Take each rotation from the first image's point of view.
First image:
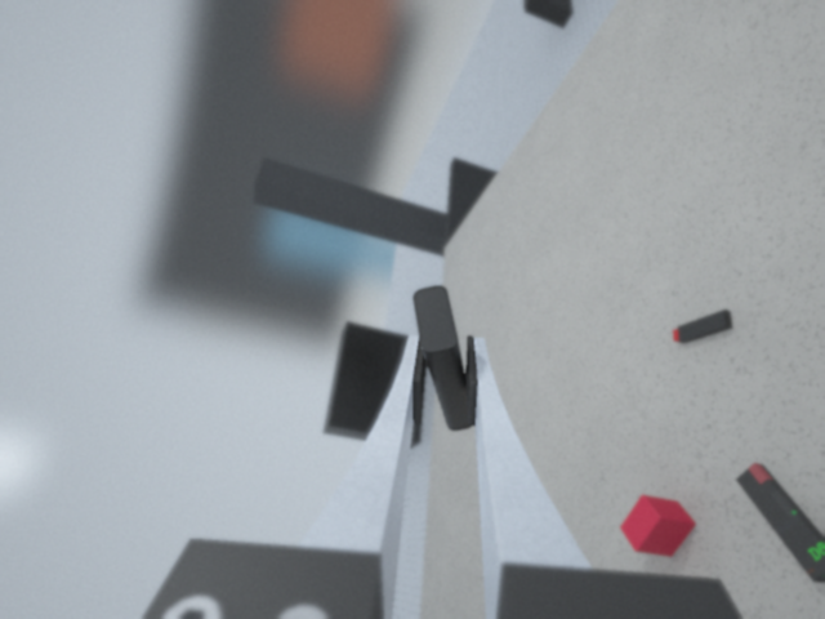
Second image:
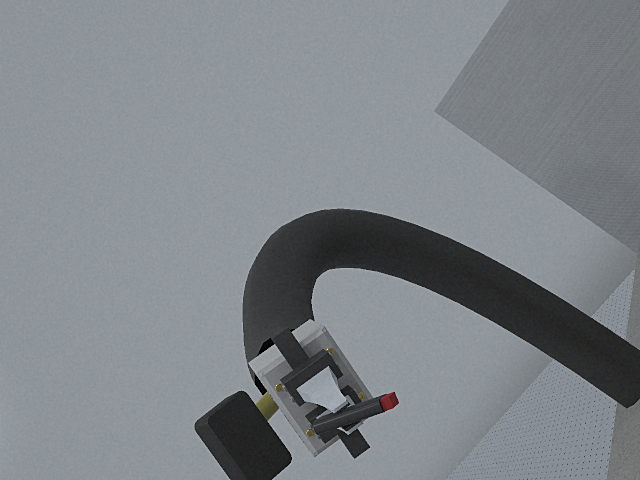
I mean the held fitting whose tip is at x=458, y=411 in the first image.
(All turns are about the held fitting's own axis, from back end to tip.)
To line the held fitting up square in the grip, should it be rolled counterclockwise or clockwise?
Clockwise

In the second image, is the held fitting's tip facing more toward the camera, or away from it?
Toward
